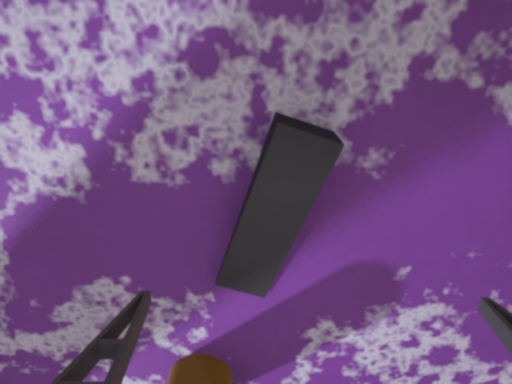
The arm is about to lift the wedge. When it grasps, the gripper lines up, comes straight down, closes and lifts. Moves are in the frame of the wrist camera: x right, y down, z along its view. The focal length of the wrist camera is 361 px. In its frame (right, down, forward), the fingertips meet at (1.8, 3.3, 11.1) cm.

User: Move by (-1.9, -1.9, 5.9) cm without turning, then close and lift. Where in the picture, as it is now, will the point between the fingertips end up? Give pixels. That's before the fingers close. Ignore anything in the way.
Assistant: (254, 222)

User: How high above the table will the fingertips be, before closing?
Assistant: 0.5 cm

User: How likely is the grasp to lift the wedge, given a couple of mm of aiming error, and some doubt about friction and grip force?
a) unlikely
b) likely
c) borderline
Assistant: b

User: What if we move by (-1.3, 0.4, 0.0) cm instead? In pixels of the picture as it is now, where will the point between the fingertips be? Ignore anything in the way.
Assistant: (272, 312)
